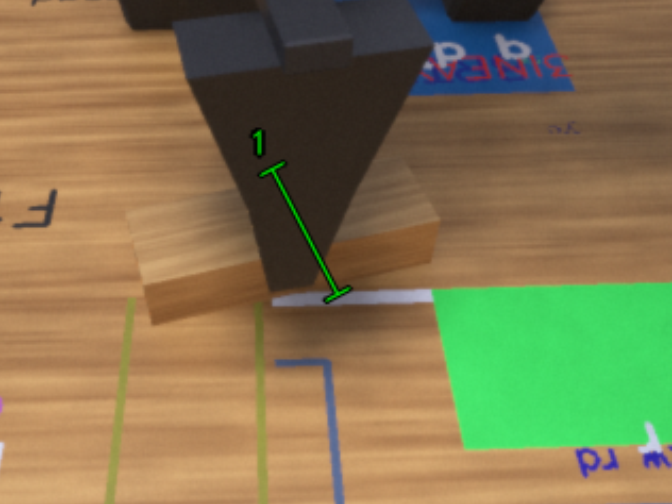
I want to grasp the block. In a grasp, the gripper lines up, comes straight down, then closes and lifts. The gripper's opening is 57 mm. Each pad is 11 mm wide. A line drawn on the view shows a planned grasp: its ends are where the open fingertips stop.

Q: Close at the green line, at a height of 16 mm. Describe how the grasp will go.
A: It's held firmly, and lifts cleanly.
